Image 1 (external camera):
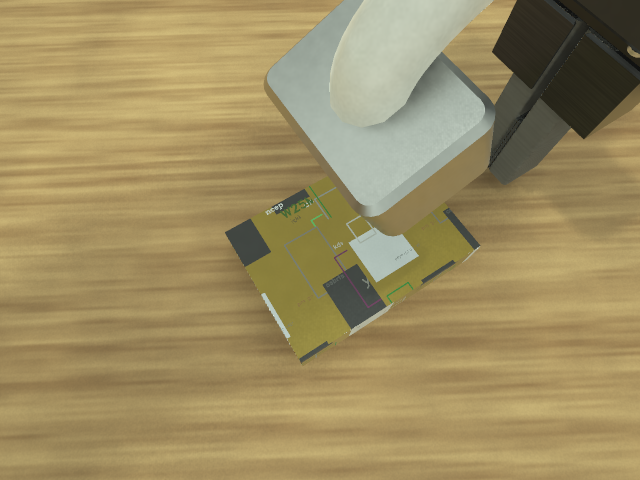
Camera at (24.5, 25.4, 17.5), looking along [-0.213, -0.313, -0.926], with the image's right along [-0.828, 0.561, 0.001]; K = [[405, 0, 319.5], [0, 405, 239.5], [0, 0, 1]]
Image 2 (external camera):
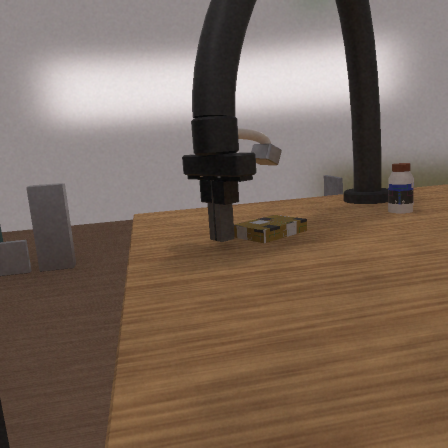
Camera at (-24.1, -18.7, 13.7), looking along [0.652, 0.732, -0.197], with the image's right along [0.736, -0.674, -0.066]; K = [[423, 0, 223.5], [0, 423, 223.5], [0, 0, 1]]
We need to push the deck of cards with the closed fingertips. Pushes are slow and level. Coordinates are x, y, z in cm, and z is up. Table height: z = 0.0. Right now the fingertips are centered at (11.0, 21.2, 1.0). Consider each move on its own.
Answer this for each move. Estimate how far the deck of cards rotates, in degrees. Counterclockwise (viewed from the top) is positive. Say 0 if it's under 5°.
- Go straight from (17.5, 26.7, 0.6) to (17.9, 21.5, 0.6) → 21
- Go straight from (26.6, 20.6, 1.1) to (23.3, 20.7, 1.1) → 0
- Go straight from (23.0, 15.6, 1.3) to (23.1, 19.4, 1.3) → 25
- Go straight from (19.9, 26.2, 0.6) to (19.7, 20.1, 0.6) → 0
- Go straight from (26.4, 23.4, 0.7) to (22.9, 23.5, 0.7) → 10
